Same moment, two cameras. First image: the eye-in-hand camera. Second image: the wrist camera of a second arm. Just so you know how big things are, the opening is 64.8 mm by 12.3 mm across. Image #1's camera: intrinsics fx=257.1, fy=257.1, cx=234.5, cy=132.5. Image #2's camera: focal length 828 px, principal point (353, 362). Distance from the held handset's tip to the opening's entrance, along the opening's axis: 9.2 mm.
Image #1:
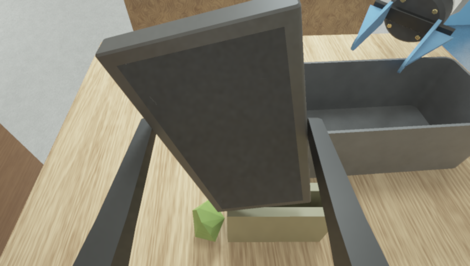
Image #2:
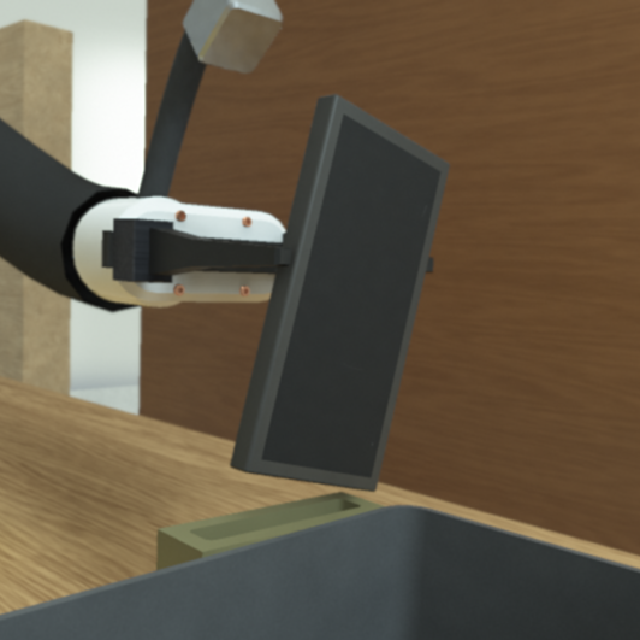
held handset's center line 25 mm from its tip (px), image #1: (255, 183)
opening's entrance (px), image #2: (281, 517)
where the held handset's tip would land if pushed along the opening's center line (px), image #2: (305, 506)
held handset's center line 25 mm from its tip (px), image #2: (323, 410)
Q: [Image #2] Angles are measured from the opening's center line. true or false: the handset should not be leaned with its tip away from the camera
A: false
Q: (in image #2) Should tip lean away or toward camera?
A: away
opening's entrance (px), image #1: (281, 199)
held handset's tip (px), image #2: (306, 480)
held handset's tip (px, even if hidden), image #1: (262, 200)
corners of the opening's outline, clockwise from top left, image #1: (236, 191), (325, 190), (329, 207), (236, 207)
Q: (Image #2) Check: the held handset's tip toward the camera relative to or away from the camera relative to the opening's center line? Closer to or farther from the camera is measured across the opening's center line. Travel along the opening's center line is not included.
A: away
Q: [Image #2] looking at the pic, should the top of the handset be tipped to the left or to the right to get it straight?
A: left
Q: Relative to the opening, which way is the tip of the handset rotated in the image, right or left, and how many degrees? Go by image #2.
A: Left, 11 degrees
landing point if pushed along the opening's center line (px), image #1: (260, 206)
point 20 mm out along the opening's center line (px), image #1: (286, 185)
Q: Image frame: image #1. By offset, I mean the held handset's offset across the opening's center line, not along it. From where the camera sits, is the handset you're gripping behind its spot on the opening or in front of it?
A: In front
